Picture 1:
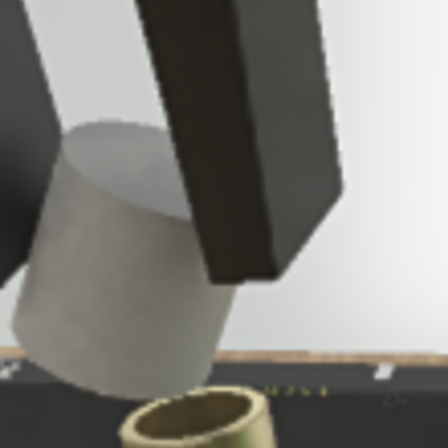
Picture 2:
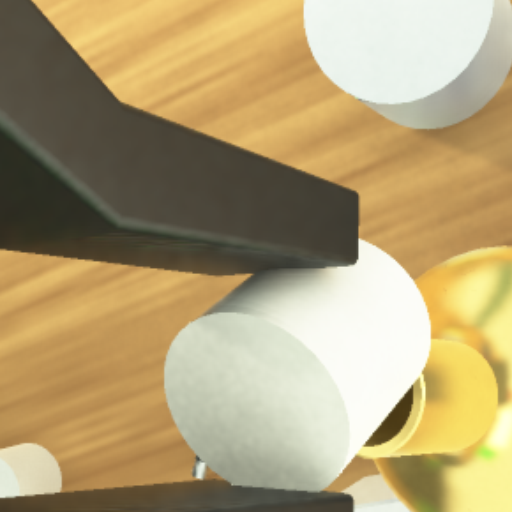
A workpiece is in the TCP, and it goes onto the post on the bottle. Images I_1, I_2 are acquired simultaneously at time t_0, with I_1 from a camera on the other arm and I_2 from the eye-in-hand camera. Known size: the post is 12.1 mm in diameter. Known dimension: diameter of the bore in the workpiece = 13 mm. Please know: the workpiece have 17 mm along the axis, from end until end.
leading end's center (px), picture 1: x=110, y=347
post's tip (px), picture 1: x=193, y=415
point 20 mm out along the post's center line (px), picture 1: x=141, y=182
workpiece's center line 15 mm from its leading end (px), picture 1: x=160, y=188
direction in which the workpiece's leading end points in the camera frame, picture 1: [-0.36, 0.84, 0.41]
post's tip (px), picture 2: x=366, y=394
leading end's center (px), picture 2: x=345, y=319
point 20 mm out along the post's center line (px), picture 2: x=239, y=391
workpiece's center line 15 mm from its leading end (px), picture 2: x=263, y=399
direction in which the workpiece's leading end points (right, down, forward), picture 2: [0.45, -0.47, 0.76]
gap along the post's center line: 6 mm
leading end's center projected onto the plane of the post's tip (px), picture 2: x=377, y=324
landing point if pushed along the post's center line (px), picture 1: x=125, y=412
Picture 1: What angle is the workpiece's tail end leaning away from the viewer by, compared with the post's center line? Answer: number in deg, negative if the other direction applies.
-13
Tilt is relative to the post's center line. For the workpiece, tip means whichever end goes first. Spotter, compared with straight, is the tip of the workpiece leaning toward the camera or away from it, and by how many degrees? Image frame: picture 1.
Away from the camera, 13°
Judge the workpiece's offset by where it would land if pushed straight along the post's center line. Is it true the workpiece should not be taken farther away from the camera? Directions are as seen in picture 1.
Yes
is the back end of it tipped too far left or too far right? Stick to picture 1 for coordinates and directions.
right
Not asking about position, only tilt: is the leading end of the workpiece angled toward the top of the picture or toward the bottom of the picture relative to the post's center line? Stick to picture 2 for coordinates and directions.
up
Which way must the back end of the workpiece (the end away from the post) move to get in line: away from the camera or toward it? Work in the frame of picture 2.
Away from the camera
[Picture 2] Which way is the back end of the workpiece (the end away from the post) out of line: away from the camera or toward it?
Toward it
